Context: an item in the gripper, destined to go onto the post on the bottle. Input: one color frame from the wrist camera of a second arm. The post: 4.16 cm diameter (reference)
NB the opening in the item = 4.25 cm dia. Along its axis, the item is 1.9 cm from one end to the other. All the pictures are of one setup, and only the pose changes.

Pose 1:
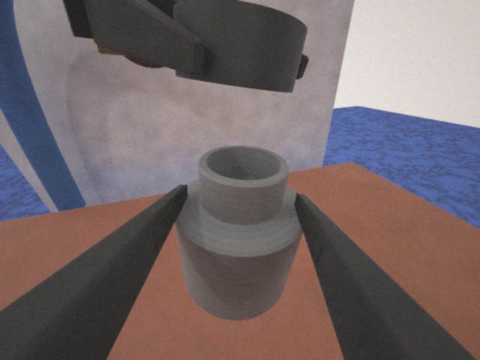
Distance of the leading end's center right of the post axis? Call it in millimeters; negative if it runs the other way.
-5.5

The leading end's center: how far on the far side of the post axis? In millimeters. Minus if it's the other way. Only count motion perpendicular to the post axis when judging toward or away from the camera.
8.9

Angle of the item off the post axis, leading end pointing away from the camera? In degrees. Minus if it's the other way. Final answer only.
-2

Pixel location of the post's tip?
x=243, y=161

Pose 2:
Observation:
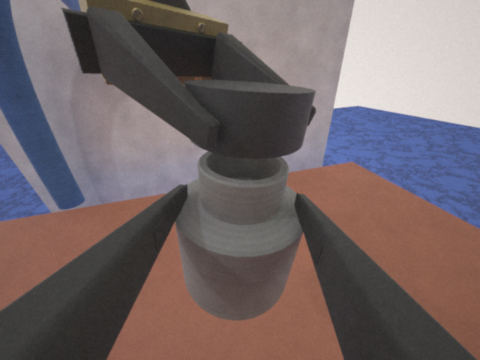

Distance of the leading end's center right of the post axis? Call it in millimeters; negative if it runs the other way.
0.0

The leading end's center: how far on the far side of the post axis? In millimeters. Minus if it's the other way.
0.0

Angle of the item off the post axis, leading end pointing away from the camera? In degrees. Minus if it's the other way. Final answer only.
0

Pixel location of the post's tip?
x=243, y=161

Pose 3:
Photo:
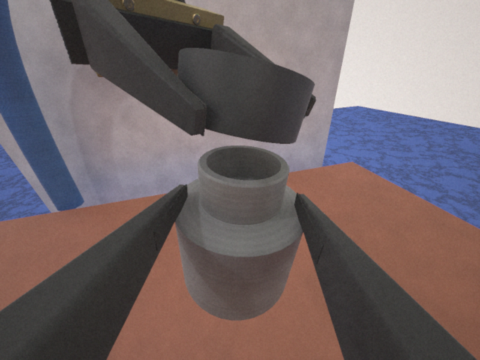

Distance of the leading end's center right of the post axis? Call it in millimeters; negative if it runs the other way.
-3.8

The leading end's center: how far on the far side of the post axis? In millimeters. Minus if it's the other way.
-3.3

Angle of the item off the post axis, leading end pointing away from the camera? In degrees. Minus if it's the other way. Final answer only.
-8

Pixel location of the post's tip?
x=243, y=161

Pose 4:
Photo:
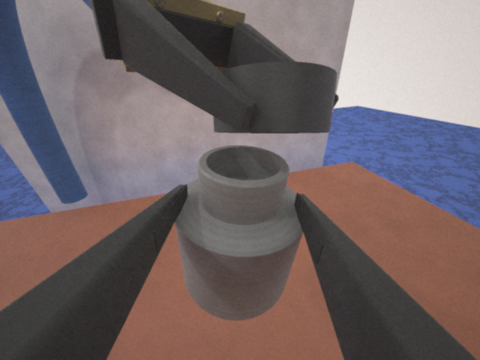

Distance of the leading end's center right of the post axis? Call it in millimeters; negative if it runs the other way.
9.8

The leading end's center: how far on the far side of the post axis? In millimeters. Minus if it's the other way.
2.3

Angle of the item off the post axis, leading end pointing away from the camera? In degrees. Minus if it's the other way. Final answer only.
-15

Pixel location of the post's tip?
x=243, y=161

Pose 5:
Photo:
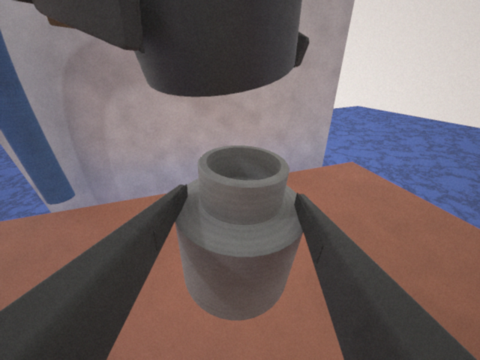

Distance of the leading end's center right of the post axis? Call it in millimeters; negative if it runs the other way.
-10.4

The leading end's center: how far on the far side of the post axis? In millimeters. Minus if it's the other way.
-5.6

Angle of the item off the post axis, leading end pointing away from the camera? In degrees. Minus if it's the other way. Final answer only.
16

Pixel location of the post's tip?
x=243, y=161

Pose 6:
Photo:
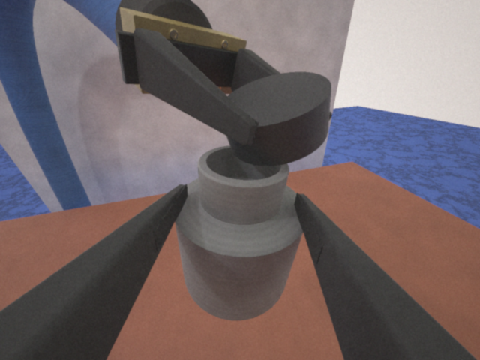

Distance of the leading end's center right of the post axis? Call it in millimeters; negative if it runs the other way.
13.5

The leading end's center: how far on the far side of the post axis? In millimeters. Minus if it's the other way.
15.2

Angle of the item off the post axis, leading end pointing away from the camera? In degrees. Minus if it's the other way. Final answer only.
18

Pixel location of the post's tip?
x=243, y=161

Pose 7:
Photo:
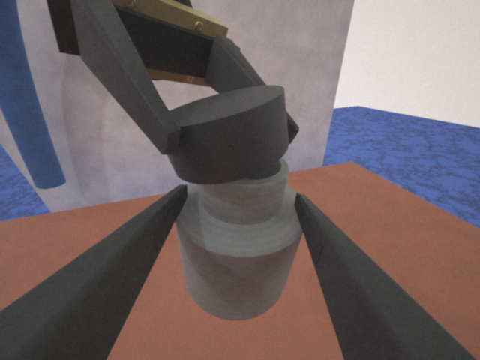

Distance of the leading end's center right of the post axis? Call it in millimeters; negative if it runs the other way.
-6.0

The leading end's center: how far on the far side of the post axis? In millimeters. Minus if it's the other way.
-5.4

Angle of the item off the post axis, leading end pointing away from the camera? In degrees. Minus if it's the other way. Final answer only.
3

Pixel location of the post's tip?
x=243, y=161
